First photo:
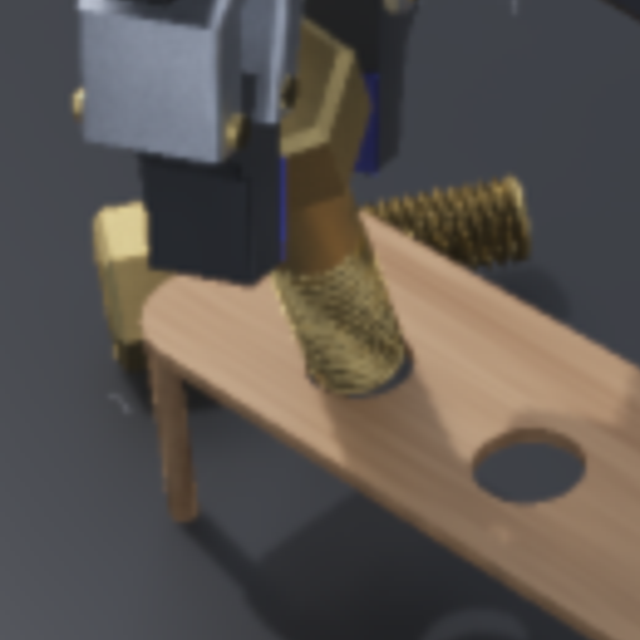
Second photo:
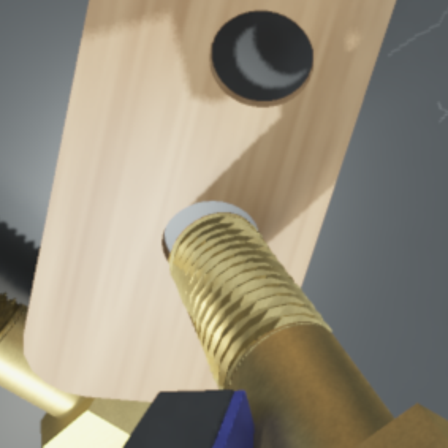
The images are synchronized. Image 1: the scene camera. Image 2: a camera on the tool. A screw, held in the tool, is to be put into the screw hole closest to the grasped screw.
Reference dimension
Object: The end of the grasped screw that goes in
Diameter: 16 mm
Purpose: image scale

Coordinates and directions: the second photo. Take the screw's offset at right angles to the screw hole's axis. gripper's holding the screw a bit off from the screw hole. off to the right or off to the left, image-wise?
to the right
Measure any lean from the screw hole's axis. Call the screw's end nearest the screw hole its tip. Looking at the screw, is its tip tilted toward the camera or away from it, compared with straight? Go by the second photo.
away
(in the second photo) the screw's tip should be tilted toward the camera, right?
yes
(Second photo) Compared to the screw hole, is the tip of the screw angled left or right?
Left.
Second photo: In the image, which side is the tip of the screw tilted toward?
Left
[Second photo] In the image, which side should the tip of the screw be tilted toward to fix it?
Right
